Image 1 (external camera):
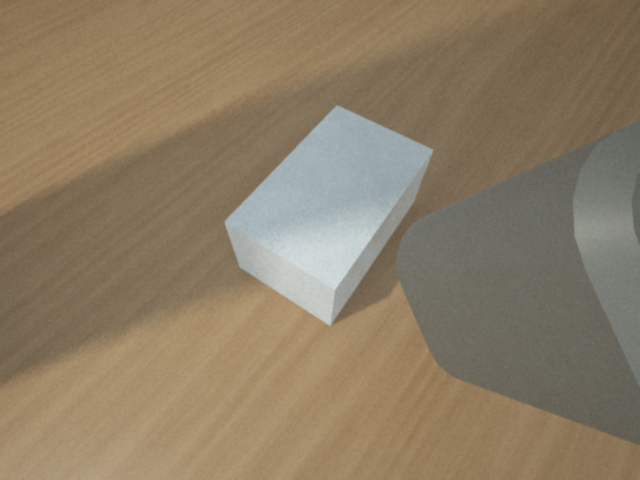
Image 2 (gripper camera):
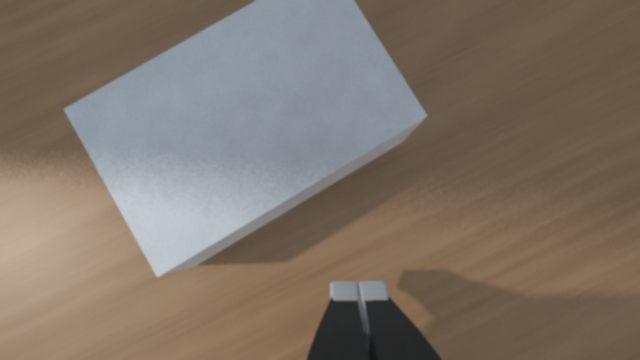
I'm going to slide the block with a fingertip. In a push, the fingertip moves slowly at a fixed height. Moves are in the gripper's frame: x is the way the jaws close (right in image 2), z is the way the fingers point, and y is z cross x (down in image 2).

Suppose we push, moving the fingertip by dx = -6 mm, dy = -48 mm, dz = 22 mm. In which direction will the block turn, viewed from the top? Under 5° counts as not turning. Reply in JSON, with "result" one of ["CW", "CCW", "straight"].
{"result": "CCW"}

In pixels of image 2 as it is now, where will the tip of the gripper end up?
(333, 113)

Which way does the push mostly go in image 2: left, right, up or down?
up

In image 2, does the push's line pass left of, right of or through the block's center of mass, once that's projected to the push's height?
Right of it
